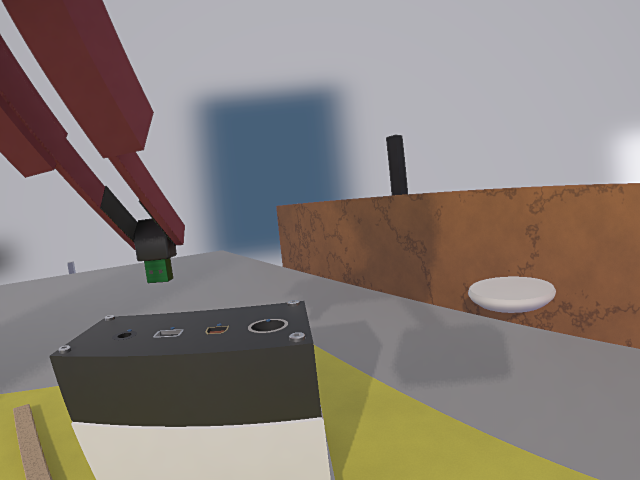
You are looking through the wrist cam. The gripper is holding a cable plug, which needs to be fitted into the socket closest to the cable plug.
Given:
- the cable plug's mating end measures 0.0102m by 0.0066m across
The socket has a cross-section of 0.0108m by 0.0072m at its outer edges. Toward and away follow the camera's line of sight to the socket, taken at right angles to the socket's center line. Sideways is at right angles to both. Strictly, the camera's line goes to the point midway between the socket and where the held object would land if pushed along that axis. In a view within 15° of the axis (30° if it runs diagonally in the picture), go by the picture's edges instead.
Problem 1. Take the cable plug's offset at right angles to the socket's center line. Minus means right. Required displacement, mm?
0.8 mm
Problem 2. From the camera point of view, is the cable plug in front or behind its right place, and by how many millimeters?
Behind, 2.4 mm
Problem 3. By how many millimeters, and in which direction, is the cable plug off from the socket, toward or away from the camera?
2.4 mm away from the camera
